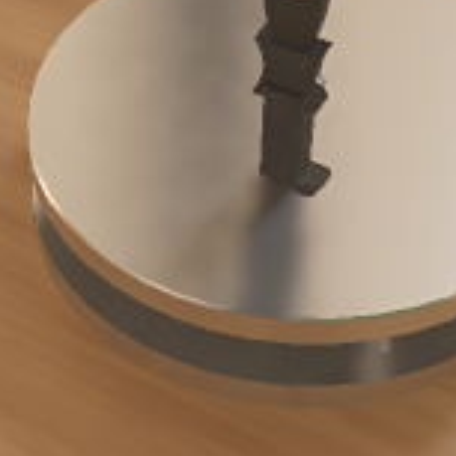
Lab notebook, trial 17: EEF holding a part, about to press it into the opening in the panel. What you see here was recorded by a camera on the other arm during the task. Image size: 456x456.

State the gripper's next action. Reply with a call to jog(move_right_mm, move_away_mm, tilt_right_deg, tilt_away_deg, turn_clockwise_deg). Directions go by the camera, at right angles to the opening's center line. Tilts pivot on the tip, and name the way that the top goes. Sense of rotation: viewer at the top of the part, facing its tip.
jog(3.1, -1.4, 0, 0, 6)
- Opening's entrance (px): [303, 176]
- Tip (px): [285, 168]
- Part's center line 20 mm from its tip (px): [291, 75]
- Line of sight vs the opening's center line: 45°
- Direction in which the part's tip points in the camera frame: [0.04, 0.66, 0.75]
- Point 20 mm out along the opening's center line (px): [311, 82]
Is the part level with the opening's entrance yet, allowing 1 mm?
Yes
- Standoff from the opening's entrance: 0.2 mm
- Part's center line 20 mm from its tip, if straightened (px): [291, 75]
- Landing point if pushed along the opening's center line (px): [284, 168]
